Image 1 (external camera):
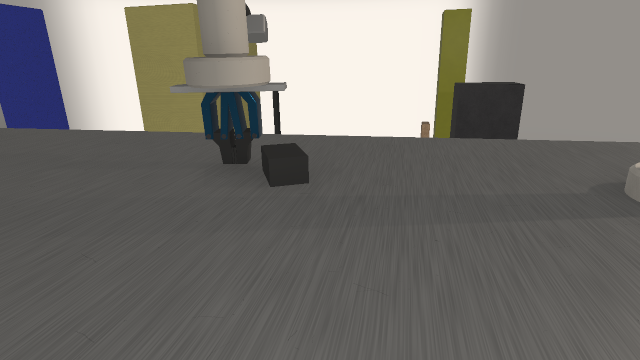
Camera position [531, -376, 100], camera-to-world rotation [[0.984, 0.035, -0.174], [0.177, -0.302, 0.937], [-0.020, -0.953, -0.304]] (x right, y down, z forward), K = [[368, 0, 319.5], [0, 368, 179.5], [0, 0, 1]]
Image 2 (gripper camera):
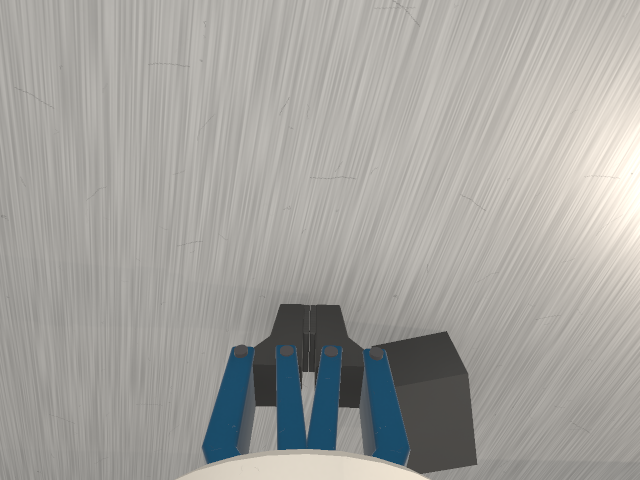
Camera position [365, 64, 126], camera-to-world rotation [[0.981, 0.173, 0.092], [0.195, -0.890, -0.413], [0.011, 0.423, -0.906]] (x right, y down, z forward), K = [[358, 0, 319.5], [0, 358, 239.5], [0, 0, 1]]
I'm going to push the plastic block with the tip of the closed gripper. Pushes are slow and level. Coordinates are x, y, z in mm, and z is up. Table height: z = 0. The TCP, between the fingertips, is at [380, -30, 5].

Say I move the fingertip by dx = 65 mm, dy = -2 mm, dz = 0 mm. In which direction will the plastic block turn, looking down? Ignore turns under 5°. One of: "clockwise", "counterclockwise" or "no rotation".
clockwise

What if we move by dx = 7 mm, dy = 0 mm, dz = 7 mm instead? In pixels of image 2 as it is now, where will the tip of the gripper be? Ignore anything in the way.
[326, 337]

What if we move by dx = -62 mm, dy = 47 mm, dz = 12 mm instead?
[144, 199]

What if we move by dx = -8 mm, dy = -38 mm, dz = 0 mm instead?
[277, 387]
